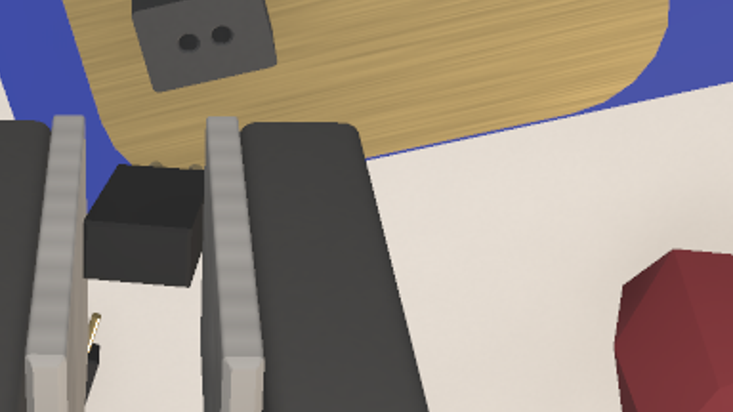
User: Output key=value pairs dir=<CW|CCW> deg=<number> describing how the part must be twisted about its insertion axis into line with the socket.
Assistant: dir=CCW deg=15.0
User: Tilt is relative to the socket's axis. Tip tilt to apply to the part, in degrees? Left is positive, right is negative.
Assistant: +7.7°
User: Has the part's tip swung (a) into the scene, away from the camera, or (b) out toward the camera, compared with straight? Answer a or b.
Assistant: a
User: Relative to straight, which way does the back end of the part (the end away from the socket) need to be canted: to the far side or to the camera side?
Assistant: Far side
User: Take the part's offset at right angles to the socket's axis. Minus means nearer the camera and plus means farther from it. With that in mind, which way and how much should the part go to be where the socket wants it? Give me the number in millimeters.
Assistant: -0.6 mm
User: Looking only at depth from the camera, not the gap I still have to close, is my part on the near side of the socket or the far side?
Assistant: It's on the far side.
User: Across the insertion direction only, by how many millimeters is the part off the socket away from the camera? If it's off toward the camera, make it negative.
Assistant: +0.6 mm
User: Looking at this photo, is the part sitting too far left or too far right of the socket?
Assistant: It's sitting too far left.
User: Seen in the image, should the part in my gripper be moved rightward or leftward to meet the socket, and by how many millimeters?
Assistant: Rightward, 3.4 mm
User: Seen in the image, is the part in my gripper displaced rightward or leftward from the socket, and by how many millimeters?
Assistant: Leftward, 3.4 mm
